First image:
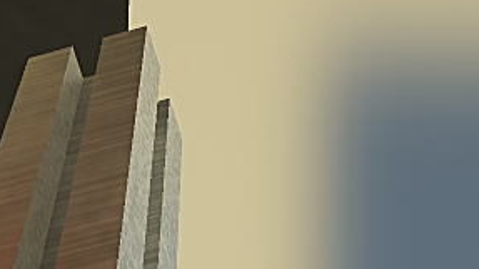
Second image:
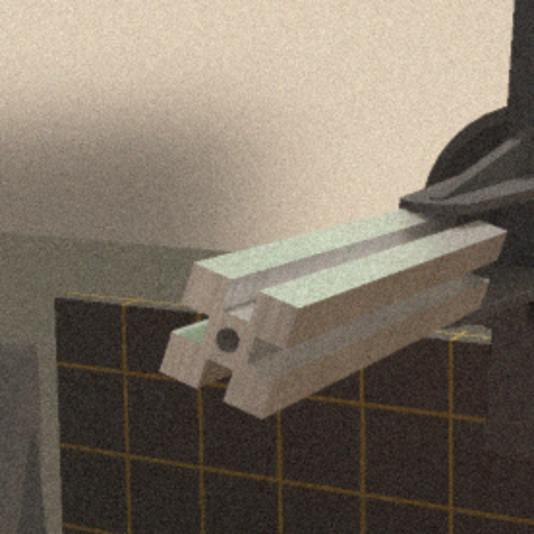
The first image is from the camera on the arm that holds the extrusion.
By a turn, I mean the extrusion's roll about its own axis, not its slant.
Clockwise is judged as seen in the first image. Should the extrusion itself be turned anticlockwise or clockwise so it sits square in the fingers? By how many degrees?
16° clockwise
